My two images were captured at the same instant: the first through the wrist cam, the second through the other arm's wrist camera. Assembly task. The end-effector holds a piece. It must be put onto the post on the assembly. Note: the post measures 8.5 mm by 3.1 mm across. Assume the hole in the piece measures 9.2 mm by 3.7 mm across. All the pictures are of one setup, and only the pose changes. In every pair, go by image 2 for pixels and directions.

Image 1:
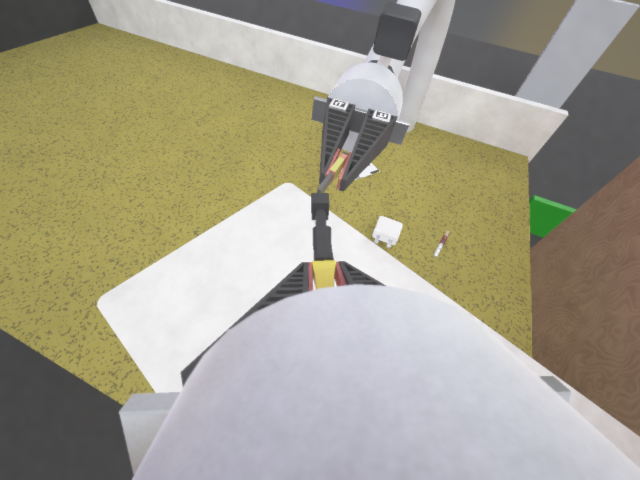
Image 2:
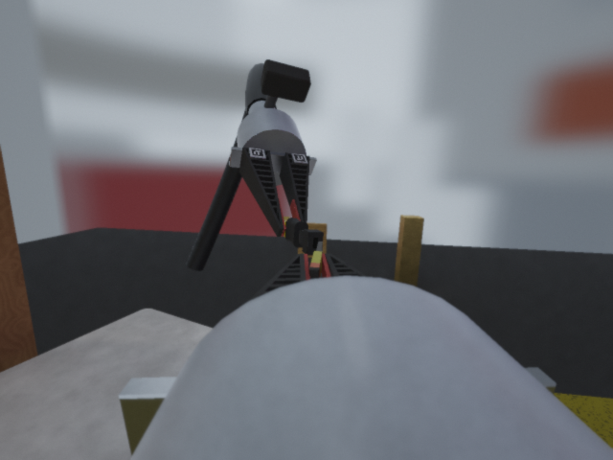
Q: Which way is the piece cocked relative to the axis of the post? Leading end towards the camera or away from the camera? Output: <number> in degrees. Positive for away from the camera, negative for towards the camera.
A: -8.7
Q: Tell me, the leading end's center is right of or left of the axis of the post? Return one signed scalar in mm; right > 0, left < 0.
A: -4
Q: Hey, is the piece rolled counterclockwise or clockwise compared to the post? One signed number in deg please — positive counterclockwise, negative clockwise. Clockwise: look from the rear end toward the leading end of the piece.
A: 6.1
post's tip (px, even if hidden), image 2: (320, 246)
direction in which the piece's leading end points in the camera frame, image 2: [0.36, 0.19, -0.92]

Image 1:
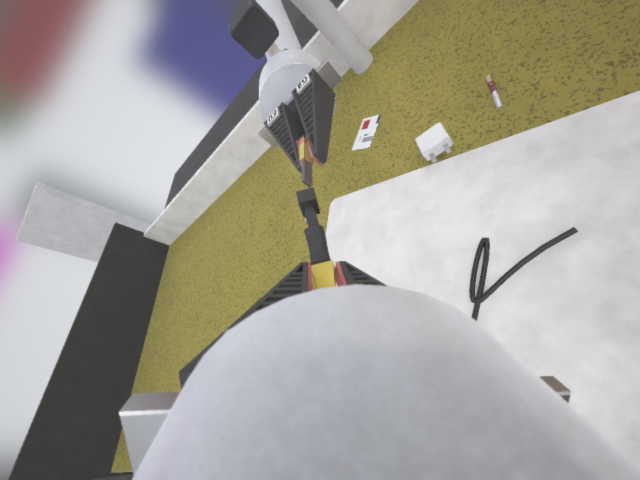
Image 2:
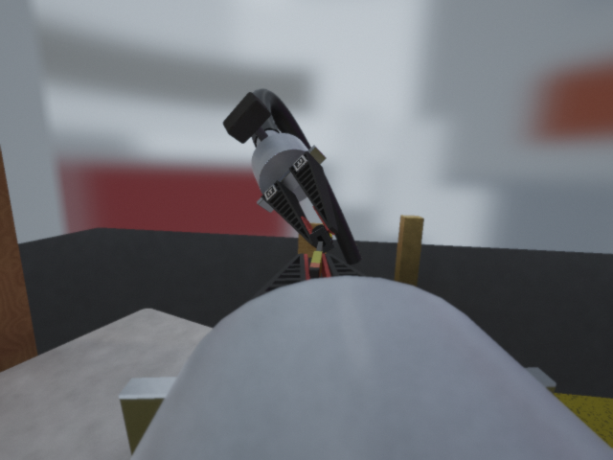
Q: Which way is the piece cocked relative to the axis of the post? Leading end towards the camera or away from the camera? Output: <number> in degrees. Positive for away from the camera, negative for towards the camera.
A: -10.9
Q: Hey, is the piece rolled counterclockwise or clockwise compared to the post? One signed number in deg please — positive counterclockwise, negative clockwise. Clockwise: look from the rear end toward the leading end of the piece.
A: -31.7
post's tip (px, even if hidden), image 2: (320, 246)
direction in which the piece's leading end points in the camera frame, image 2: [-0.08, 0.06, -1.00]

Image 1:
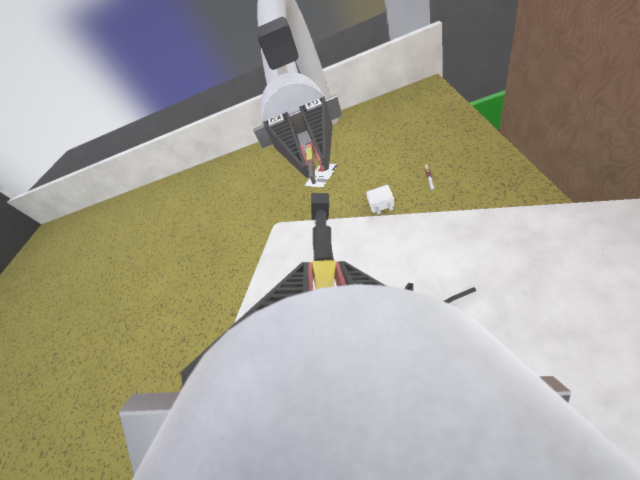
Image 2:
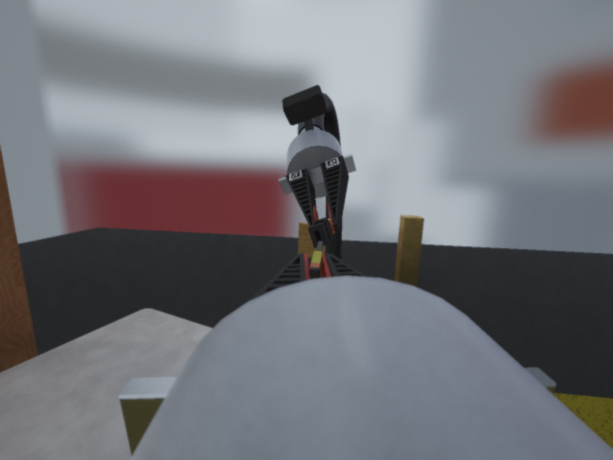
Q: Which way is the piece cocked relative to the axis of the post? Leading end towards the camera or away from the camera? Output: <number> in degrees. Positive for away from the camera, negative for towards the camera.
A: -6.5
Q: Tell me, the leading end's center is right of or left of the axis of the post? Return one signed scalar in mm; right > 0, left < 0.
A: -4
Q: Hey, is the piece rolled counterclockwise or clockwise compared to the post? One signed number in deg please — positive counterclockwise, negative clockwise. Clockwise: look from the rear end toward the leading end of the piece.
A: -18.6
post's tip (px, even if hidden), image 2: (320, 246)
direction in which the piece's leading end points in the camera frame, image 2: [-0.17, 0.11, -0.98]
